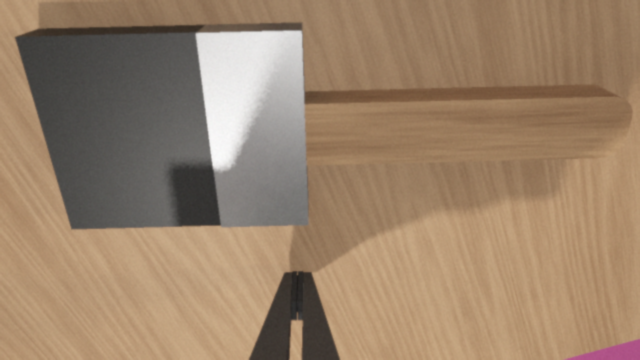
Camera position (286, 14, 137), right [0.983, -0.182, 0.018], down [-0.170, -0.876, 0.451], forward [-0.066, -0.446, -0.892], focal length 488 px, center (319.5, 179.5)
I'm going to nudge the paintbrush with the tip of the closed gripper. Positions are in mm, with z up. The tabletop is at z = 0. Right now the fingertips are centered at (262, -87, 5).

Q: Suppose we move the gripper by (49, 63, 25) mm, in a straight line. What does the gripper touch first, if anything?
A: Nothing
